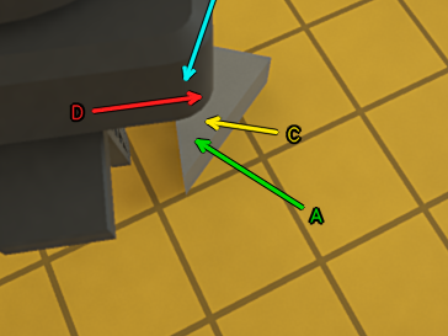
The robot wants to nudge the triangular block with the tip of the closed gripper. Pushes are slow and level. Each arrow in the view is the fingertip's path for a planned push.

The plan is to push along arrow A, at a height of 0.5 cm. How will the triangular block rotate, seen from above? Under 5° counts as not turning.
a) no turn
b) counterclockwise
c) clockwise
c
